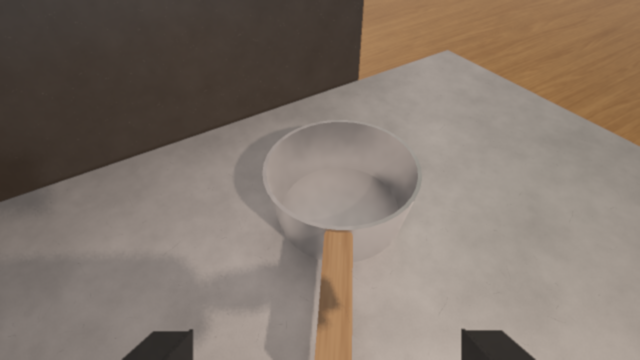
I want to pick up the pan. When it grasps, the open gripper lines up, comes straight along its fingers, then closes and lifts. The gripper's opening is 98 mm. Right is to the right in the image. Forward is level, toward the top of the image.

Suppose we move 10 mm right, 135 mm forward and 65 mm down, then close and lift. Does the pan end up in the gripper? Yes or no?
No

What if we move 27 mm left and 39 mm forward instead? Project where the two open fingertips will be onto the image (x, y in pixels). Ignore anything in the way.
(157, 255) and (375, 254)

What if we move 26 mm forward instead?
(209, 281) and (442, 280)
